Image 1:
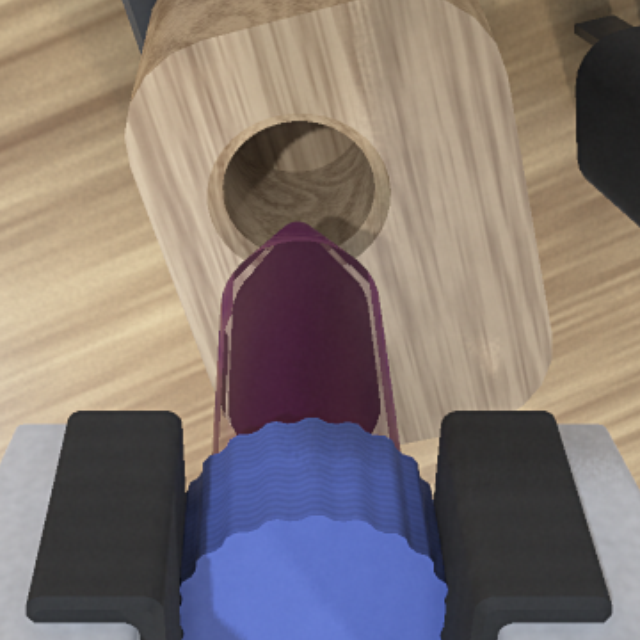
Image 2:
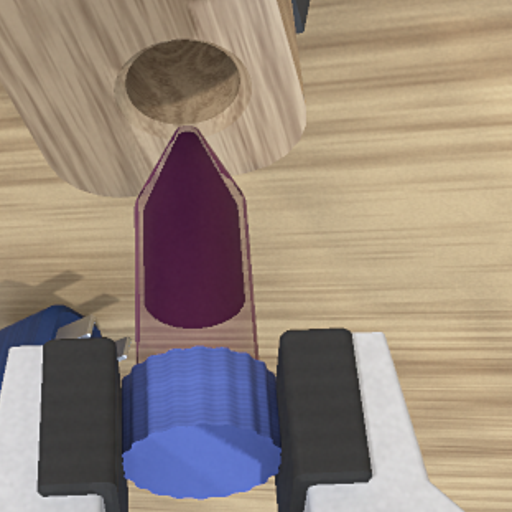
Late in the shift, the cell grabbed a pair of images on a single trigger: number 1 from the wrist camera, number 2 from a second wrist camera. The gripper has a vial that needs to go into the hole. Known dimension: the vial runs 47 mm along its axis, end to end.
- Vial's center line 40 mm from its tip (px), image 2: (199, 404)
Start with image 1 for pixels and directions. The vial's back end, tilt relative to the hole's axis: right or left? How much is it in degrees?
Right, 0.3°
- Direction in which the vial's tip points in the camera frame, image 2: [-0.04, -0.82, 0.57]
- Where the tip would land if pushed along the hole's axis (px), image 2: (185, 91)
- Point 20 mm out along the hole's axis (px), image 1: (302, 308)
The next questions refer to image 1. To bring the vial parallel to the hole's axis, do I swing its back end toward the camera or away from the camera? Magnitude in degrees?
0.0°
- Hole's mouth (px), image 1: (298, 198)
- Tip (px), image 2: (187, 134)
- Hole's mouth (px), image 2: (183, 92)
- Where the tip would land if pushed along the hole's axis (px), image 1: (296, 198)
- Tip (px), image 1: (297, 237)
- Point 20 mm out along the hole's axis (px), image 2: (188, 208)
